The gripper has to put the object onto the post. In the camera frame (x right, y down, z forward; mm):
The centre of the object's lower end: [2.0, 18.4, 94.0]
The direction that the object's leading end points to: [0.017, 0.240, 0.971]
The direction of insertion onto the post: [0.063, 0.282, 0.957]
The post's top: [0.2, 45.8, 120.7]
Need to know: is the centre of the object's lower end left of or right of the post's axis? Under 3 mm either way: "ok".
Right
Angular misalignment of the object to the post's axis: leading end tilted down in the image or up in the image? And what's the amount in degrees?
3° up
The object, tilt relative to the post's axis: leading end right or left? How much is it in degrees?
3° left
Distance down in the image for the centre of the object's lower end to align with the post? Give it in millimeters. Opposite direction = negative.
+19
